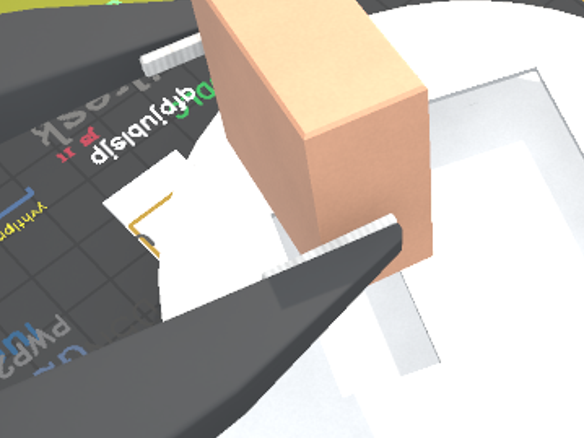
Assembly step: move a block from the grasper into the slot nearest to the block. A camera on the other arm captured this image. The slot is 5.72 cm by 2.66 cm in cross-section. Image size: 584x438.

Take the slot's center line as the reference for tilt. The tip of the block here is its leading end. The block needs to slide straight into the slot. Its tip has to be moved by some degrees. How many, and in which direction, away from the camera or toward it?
9 degrees, away from the camera.
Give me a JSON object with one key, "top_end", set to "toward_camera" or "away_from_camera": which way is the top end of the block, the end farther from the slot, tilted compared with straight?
{"top_end": "away_from_camera"}
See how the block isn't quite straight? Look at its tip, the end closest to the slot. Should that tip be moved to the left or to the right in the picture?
Left
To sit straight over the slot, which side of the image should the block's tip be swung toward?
Left
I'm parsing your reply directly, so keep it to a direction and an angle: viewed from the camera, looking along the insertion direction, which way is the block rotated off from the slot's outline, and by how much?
counterclockwise 8°
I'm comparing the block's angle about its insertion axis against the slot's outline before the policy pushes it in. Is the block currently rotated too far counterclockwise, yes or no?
Yes.
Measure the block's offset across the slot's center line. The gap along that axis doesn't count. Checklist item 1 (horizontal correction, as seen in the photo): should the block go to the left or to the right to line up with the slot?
Right
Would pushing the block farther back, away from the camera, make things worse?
Yes
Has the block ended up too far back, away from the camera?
Yes
